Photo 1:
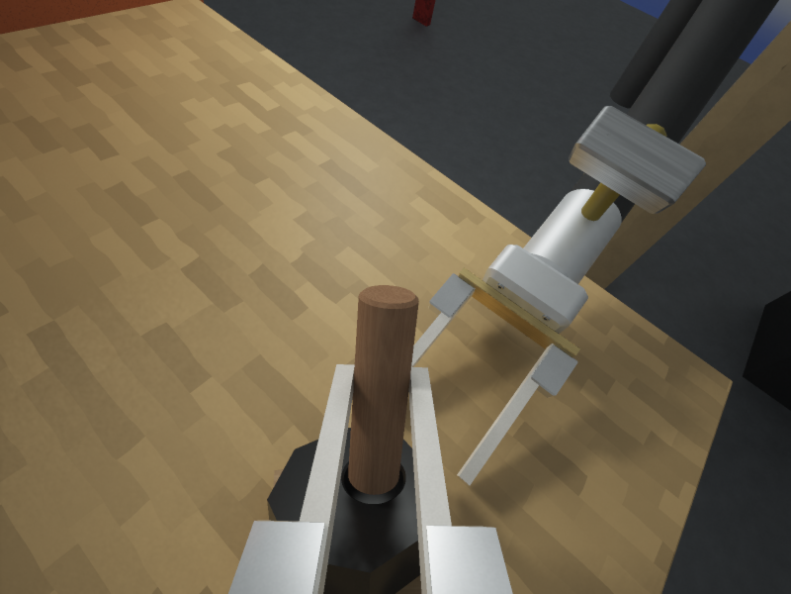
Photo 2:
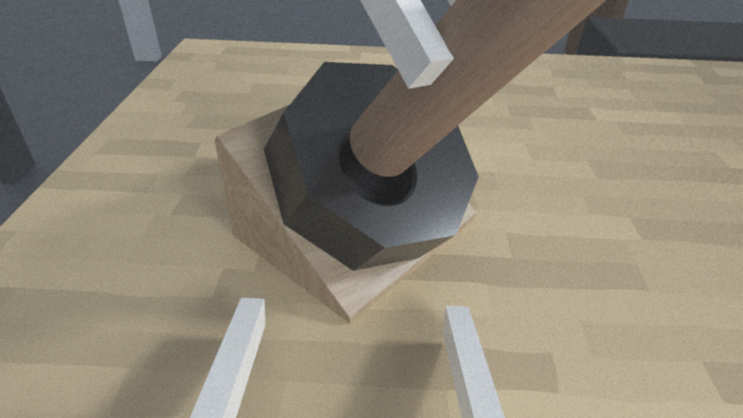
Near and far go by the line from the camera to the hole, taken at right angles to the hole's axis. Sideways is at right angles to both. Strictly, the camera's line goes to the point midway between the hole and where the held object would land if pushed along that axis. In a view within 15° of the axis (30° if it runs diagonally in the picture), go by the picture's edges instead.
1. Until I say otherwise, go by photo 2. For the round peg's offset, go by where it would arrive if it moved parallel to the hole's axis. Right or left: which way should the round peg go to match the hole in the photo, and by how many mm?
Right, 4.4 mm
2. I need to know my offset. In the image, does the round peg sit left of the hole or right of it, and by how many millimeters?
Left of it, 4.4 mm
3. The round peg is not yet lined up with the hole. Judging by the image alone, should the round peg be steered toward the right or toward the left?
Toward the right
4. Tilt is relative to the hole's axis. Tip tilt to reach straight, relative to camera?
3° toward the camera.
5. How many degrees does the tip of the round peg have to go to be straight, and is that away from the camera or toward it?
3°, toward the camera
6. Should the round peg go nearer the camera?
Yes
